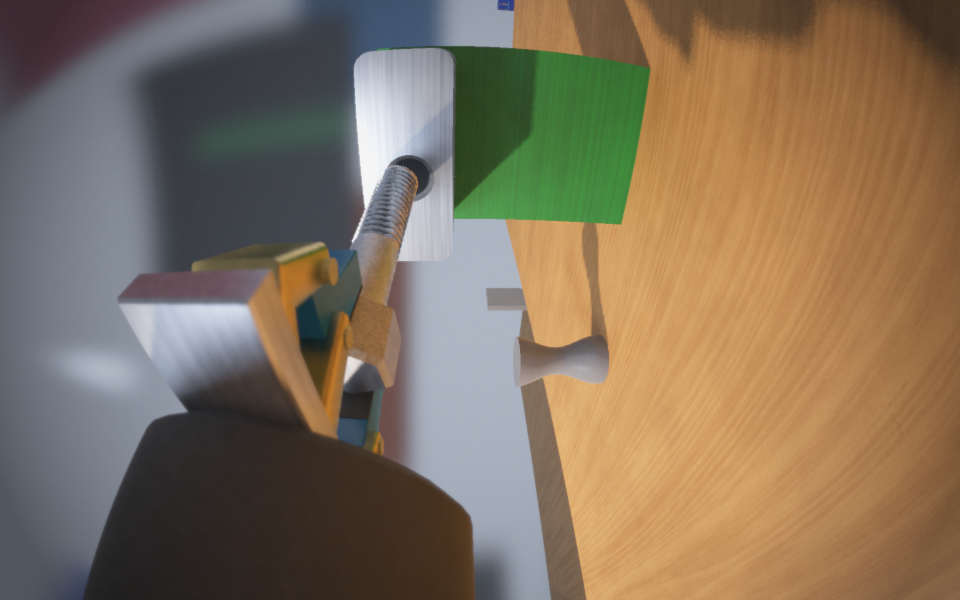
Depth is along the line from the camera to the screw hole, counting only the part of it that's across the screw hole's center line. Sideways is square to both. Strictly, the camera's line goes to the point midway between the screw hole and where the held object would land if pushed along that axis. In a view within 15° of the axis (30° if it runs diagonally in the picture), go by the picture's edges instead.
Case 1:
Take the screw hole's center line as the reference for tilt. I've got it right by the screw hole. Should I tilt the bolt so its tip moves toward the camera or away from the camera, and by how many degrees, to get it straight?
Tip away from the camera, 15°
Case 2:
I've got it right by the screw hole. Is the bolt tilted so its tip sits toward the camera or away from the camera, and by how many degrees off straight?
Tip toward the camera, 15°
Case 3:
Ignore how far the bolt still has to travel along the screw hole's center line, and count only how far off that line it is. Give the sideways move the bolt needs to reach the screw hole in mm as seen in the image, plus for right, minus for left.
+3.3 mm
